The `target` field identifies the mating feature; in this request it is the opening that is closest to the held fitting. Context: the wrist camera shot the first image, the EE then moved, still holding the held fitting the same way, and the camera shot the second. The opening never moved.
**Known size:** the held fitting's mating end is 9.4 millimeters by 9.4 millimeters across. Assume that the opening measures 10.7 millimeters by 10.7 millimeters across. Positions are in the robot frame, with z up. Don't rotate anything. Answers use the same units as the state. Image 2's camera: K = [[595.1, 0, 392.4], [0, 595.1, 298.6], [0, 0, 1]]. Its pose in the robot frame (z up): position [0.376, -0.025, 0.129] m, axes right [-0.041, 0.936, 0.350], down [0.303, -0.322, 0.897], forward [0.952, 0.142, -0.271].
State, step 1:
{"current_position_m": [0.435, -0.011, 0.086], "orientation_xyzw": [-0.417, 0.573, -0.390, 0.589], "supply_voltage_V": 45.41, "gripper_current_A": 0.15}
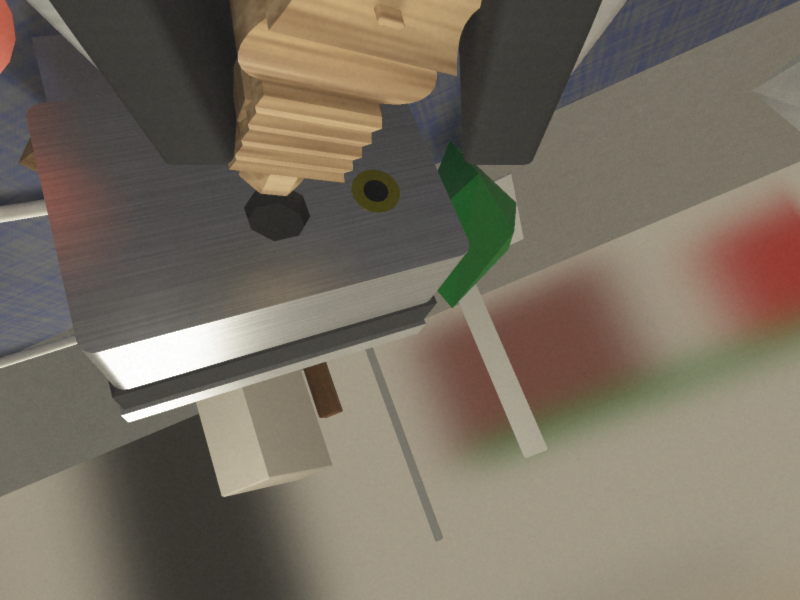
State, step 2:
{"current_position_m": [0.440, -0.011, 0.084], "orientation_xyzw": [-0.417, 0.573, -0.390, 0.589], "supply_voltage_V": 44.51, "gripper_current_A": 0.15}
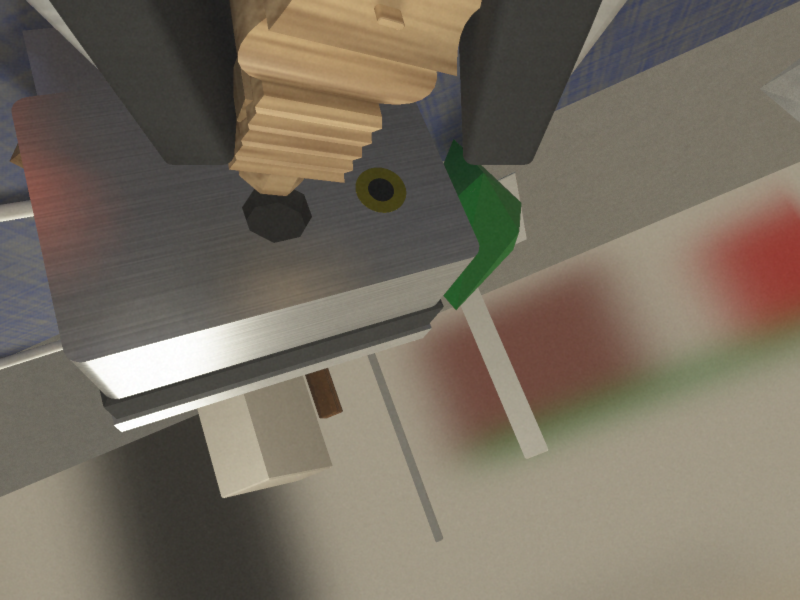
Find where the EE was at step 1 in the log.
[0.435, -0.011, 0.086]

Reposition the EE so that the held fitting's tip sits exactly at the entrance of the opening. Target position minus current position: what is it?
[0.014, -0.001, 0.000]
